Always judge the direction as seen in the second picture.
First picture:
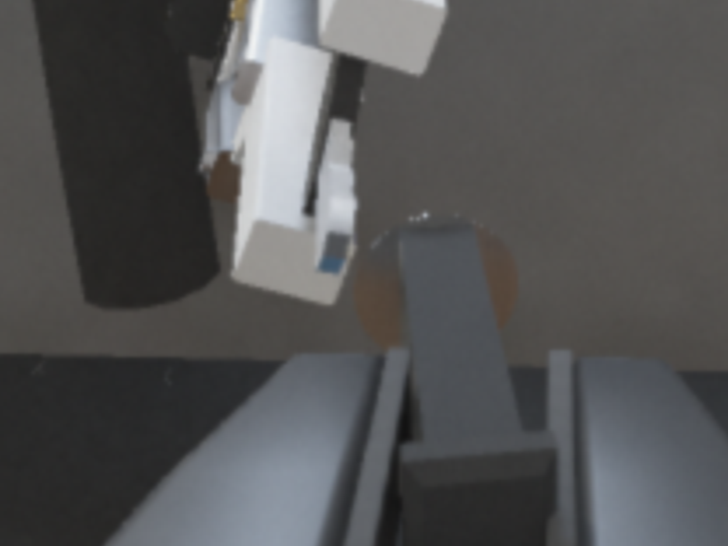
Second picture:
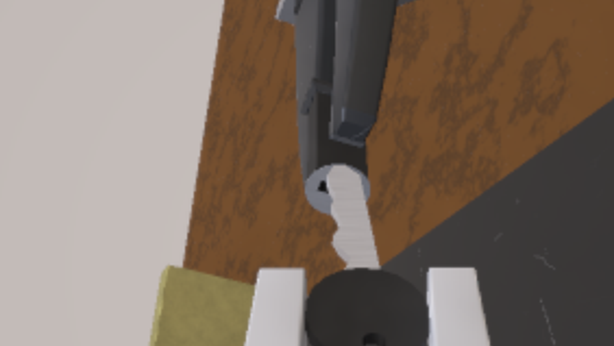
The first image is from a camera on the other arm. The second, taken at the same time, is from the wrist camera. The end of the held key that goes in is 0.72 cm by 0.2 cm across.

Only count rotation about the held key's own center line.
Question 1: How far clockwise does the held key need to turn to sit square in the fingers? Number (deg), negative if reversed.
-7
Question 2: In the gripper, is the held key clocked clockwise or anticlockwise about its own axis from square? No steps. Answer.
clockwise
